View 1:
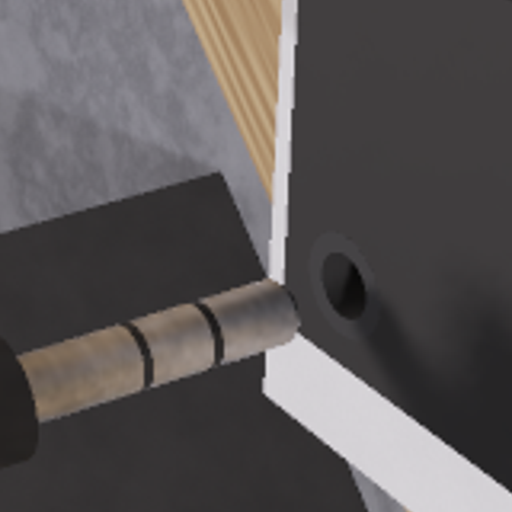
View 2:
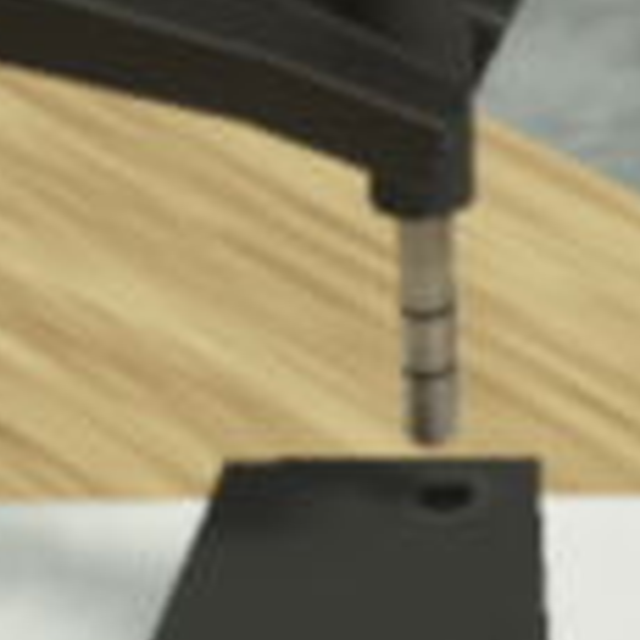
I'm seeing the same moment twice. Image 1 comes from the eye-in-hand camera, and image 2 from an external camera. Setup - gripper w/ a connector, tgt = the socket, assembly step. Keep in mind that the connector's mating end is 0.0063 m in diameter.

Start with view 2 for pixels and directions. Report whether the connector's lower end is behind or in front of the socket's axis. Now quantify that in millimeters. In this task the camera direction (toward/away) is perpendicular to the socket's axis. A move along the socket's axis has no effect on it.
0 mm
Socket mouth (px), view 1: (344, 285)
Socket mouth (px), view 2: (446, 496)
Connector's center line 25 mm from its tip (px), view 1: (54, 381)
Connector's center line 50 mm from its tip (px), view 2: (416, 32)
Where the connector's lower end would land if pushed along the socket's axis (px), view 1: (352, 287)
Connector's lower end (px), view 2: (431, 438)
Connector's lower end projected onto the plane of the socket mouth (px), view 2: (435, 498)
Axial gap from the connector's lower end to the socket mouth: 8 mm
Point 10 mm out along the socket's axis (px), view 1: (258, 312)
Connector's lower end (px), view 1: (285, 308)
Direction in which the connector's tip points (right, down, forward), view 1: [0.91, -0.23, 0.34]
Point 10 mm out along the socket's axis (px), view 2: (441, 418)
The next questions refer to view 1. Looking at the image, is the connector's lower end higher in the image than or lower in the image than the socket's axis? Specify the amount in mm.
0 mm
